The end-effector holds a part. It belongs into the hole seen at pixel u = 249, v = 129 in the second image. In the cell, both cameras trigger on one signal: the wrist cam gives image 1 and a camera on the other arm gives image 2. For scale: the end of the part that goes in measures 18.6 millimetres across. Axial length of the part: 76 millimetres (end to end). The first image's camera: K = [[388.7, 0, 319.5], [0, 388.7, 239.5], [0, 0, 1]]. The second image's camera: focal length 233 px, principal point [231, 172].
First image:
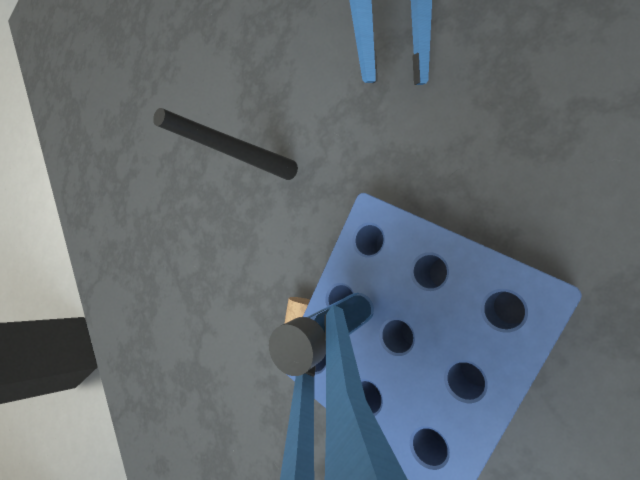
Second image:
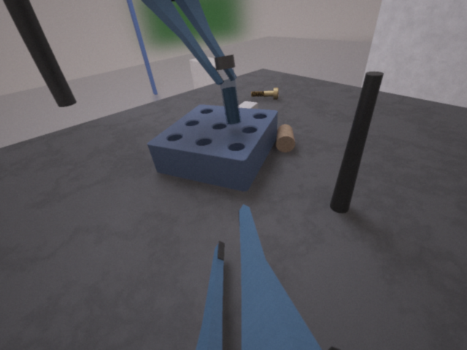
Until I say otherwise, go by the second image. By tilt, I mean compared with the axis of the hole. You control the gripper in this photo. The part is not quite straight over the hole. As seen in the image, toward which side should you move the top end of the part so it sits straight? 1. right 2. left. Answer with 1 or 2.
1

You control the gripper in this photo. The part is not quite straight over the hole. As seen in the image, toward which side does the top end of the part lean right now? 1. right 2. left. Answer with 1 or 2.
2

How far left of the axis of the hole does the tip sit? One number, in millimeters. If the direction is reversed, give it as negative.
18.9

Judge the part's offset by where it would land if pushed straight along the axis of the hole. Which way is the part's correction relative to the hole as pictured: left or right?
Right

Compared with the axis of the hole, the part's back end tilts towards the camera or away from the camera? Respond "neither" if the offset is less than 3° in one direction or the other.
away

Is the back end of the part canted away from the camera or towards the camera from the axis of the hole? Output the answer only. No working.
away

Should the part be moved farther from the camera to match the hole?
No

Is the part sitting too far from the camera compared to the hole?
Yes
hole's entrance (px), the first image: [340, 300]
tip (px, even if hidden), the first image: [359, 307]
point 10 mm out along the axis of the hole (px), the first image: [332, 300]
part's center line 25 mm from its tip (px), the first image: [341, 318]
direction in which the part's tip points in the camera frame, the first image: [0.48, -0.09, 0.87]
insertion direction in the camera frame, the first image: [0.53, 0.09, 0.84]
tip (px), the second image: [234, 123]
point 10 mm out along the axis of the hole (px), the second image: [249, 121]
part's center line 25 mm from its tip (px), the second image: [231, 102]
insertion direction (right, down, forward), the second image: [0.09, 0.80, 0.60]
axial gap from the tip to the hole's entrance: 9.1 mm
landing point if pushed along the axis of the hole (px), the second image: [234, 129]
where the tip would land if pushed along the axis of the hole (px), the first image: [366, 306]

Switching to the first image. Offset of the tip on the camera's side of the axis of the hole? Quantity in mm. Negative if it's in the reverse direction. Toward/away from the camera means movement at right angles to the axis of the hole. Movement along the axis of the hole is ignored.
18.1
